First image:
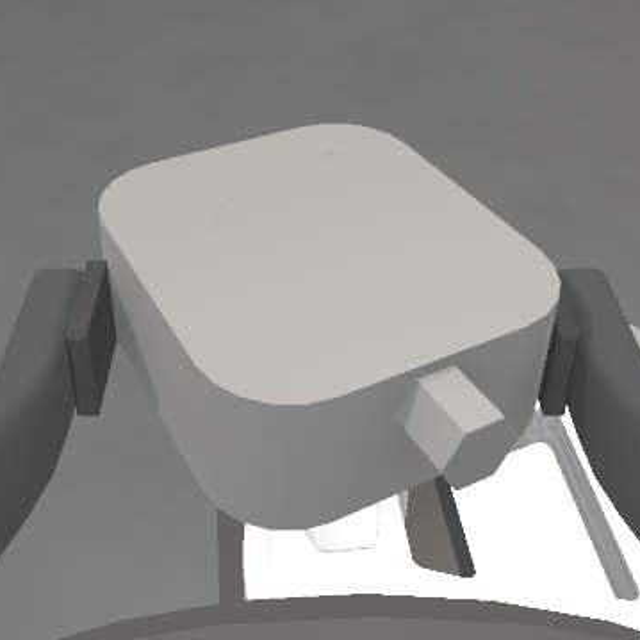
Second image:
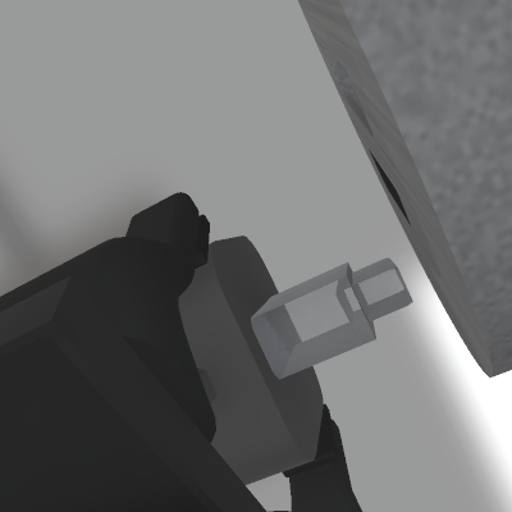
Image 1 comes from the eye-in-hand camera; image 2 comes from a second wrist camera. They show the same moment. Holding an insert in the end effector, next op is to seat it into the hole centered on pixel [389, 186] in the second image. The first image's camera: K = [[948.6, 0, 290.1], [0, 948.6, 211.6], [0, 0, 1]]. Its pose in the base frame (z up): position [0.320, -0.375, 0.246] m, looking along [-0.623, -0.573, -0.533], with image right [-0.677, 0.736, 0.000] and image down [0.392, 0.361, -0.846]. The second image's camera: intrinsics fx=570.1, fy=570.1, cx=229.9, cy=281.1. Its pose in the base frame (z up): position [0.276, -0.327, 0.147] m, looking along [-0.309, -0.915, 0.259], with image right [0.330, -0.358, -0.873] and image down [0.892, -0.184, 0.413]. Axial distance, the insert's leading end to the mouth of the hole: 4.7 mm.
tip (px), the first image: [308, 492]
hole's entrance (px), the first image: [427, 504]
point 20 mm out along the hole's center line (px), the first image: [439, 396]
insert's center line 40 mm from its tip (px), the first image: [316, 249]
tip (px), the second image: [400, 278]
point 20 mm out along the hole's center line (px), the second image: [283, 238]
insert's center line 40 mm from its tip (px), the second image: [208, 362]
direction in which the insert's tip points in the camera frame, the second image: [0.88, -0.41, -0.24]
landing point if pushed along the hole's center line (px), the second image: [425, 267]
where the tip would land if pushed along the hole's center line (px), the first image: [307, 516]

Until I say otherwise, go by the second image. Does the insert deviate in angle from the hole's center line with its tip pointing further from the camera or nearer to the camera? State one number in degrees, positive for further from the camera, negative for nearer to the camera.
1

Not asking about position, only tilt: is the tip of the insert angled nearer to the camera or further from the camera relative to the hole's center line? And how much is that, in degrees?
further, 1°

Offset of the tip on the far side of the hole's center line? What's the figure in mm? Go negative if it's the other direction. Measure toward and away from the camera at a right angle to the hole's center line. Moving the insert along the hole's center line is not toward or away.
6.9

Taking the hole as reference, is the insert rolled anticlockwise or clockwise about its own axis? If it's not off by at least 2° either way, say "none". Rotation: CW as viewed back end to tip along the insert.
anticlockwise

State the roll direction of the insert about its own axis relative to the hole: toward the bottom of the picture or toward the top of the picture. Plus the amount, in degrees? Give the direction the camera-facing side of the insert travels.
up, 23°

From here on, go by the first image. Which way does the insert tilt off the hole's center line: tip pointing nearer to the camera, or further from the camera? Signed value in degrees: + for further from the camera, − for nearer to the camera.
1
